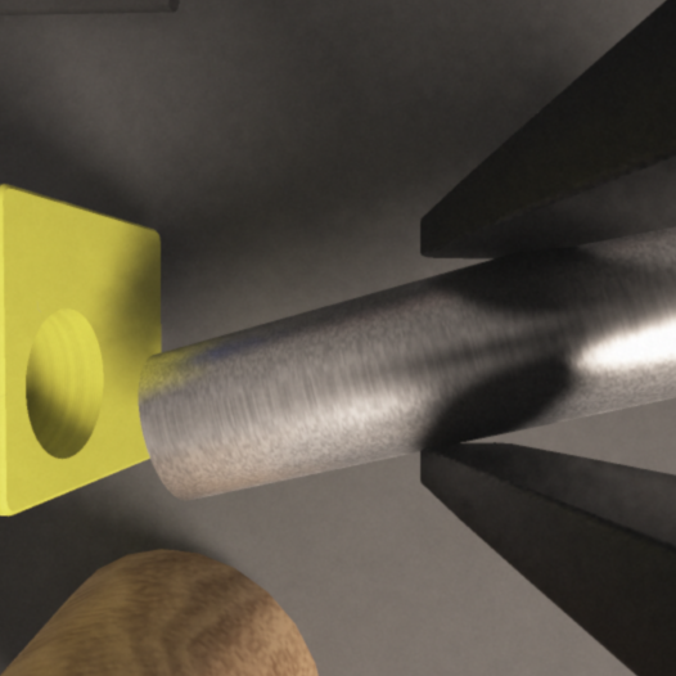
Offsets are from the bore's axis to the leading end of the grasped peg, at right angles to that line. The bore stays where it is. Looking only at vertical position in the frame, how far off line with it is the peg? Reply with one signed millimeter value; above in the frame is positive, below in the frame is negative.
-6.8 mm
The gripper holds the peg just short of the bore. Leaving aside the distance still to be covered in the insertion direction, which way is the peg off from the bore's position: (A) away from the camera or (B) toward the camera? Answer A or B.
A
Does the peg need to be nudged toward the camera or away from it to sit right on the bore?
Toward it
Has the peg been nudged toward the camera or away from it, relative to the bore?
Away from it
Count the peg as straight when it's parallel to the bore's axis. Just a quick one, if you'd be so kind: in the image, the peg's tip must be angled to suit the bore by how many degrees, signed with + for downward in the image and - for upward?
-15°
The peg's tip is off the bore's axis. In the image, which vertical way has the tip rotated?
Down
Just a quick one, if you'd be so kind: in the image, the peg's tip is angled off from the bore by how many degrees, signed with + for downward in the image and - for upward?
+15°
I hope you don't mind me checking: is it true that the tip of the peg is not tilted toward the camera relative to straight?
Yes
